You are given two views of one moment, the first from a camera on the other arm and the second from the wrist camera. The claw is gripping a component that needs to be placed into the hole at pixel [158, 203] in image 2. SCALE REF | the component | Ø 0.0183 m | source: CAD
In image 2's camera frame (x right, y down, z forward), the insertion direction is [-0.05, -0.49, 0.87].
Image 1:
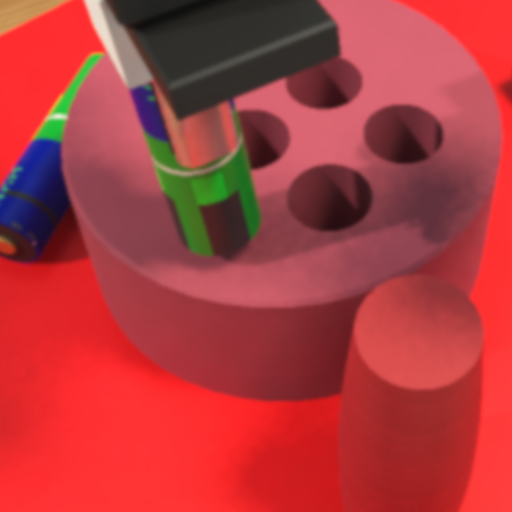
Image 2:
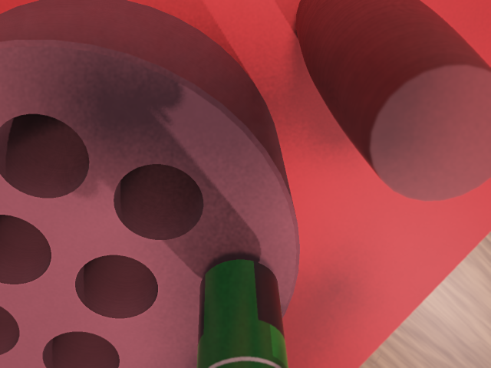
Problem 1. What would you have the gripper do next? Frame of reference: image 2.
Swing the component's rear end 5 degrees nearer to the camera, pivoting on its tip. Move the component 19.2 mm to the left and 18.4 mm nearer to the camera. Then slide it straight in.
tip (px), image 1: [219, 223]
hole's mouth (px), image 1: [329, 196]
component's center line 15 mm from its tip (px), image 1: [206, 178]
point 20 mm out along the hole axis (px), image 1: [328, 140]
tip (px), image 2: [239, 287]
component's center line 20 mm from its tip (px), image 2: [242, 358]
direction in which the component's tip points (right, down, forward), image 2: [-0.05, -0.57, 0.82]
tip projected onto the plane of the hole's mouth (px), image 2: [238, 271]
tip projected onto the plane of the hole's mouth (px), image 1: [222, 239]

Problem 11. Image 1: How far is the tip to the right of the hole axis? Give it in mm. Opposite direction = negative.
-25.0

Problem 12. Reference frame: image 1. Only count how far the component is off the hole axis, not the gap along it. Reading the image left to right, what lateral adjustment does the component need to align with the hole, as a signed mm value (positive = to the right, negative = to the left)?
+25.0 mm
